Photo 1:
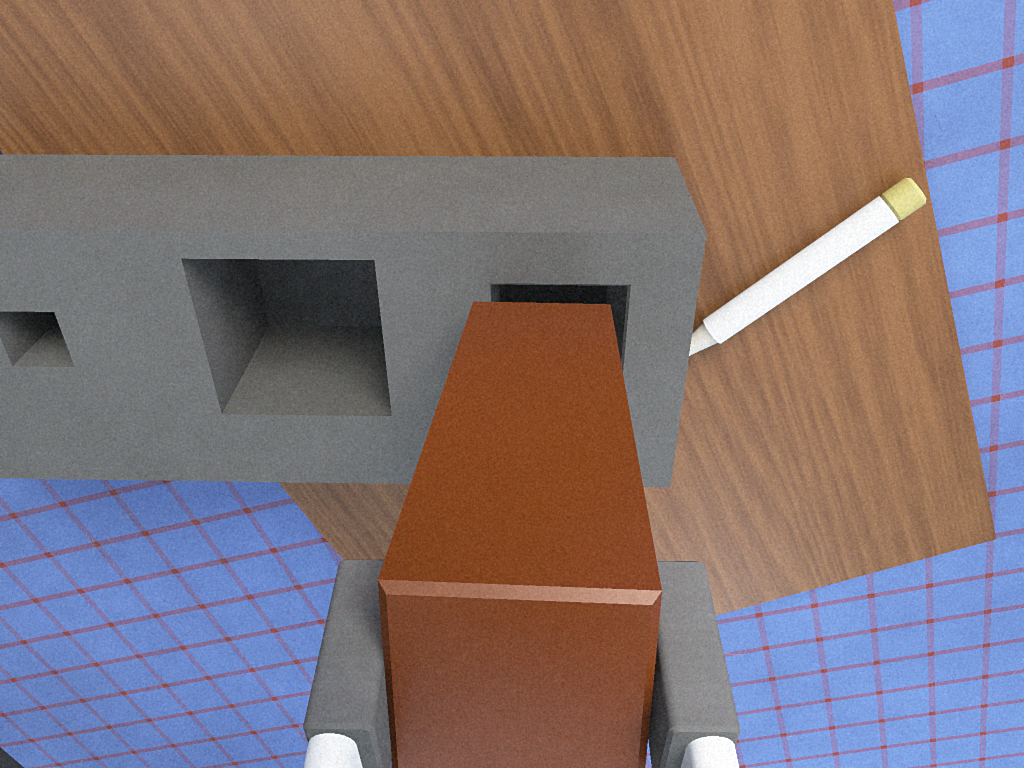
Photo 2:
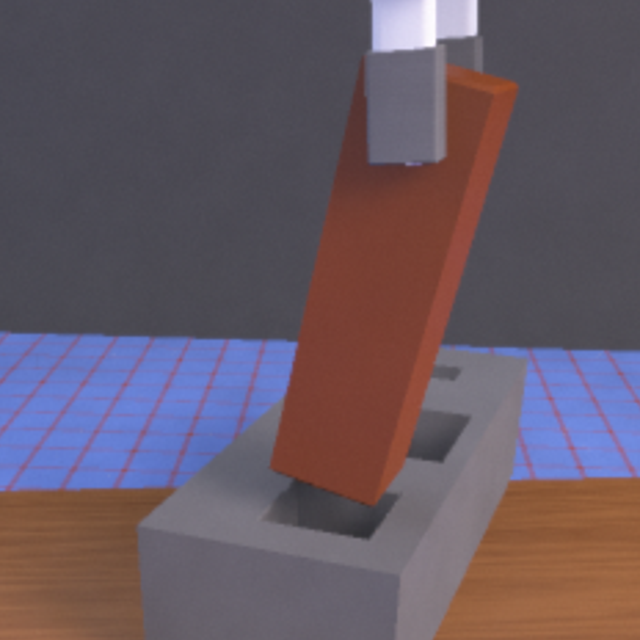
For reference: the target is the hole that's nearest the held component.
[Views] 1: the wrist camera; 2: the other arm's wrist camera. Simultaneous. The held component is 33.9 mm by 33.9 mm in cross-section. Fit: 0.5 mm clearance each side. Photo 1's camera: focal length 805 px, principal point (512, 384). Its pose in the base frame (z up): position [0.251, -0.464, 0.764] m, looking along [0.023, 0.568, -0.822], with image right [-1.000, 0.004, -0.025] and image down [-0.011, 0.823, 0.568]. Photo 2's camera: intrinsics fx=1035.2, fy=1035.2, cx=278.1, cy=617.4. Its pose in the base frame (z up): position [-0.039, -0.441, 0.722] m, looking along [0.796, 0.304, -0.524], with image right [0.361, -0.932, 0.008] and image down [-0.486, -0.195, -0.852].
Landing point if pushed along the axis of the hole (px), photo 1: (540, 344)
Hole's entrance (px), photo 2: (331, 505)
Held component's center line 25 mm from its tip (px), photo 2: (357, 397)
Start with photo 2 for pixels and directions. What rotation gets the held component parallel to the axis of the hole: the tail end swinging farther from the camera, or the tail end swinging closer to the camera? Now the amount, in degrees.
1.7° farther
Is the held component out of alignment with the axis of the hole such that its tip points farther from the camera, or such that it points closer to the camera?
Farther
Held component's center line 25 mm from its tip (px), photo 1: (537, 405)
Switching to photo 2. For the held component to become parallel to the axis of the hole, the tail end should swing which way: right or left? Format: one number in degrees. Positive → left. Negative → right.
+11.5
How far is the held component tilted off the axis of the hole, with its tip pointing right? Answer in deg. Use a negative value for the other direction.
-11.5
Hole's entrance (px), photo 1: (557, 344)
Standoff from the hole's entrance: 10 mm
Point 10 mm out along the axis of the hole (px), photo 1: (557, 365)
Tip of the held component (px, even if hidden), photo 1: (540, 364)
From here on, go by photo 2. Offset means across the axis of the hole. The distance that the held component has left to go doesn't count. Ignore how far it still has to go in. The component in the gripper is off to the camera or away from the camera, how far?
Away from the camera, 4 mm.
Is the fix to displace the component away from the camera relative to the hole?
No
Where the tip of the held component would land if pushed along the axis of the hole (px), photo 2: (336, 500)
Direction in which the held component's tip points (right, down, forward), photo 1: [0.06, -0.39, 0.92]
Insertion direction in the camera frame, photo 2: [-0.01, 0.85, 0.52]
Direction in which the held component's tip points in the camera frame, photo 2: [-0.21, 0.81, 0.55]
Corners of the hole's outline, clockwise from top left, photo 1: (490, 285), (627, 286), (618, 398), (492, 397)
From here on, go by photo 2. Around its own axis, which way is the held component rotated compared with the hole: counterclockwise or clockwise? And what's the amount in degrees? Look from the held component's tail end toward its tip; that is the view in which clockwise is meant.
0.0°
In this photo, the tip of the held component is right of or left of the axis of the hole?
Right
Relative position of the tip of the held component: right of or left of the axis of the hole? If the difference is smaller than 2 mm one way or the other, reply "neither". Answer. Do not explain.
neither
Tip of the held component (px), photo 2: (337, 471)
